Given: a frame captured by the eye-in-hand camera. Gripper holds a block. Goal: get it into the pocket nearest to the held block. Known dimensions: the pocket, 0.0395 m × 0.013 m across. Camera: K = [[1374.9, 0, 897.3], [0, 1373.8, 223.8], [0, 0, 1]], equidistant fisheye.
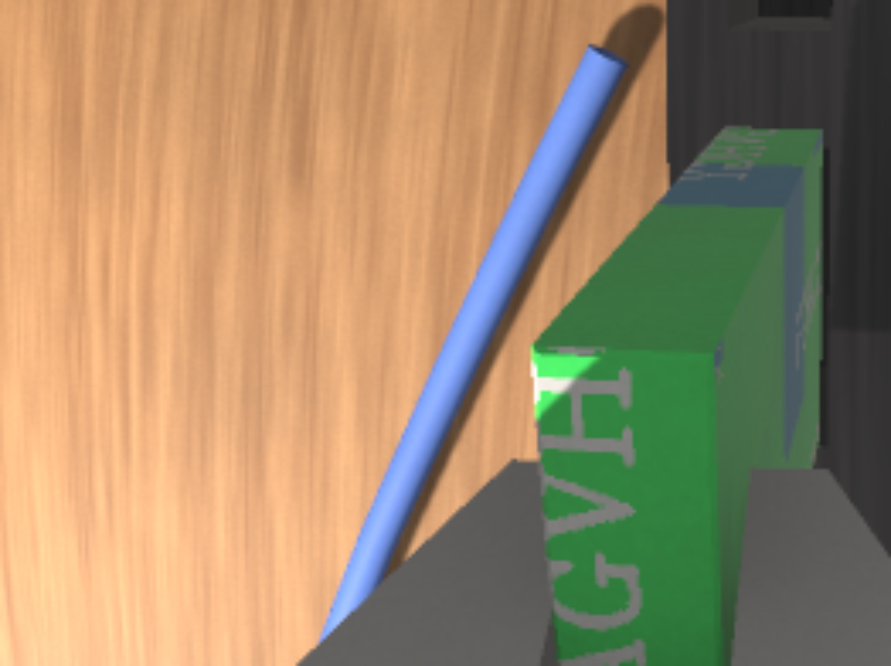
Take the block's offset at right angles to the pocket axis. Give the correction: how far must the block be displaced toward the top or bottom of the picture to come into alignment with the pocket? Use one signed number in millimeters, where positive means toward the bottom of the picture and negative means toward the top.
+4.4 mm

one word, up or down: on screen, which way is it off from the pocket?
up

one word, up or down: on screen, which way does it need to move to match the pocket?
down

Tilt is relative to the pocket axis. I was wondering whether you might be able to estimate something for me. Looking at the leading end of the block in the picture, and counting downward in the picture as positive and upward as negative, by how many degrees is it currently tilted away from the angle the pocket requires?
-3°

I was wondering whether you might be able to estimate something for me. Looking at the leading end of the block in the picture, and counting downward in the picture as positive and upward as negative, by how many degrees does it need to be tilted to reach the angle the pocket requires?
+3°

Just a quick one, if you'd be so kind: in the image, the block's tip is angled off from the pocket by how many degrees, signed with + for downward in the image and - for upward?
-3°
